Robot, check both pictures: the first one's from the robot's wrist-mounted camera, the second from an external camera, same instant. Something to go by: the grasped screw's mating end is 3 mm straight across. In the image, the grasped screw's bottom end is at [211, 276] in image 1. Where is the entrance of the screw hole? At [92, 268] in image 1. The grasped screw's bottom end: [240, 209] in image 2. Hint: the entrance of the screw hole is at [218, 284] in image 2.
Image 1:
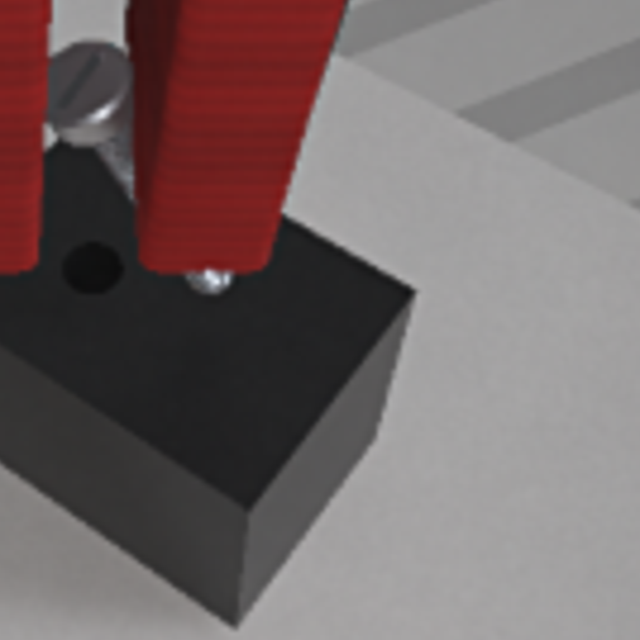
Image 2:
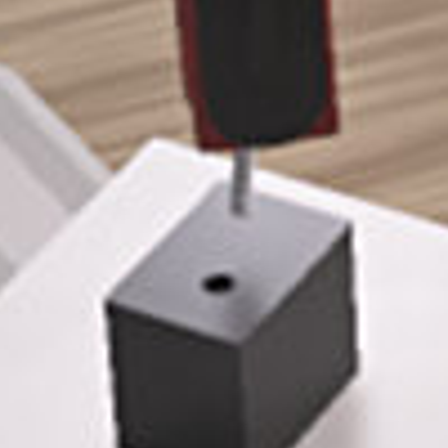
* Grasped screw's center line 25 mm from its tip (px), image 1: [83, 84]
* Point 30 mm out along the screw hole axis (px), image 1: [69, 1]
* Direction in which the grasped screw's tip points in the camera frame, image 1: [0.40, 0.44, 0.80]
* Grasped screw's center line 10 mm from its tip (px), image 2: [243, 164]
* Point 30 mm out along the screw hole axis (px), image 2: [206, 97]
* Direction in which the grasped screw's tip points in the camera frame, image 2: [-0.12, 0.68, 0.72]
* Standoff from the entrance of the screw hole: 5.4 mm
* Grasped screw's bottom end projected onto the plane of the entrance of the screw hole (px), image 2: [242, 242]
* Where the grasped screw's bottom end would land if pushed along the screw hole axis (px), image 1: [209, 314]
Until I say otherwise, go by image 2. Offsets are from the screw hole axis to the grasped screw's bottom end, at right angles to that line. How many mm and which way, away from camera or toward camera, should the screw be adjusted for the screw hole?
8.5 mm toward the camera.
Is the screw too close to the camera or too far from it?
Too far
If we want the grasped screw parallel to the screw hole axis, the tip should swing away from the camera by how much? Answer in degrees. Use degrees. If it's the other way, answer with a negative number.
-17
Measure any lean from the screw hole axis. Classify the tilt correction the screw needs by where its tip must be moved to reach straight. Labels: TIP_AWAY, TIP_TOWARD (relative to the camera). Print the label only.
TIP_TOWARD
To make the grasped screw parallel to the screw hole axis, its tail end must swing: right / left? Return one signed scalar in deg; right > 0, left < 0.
-4
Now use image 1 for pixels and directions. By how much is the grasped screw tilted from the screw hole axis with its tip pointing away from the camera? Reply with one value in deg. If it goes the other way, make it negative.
3
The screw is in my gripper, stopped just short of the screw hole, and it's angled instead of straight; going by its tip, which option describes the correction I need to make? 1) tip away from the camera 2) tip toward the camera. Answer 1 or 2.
2
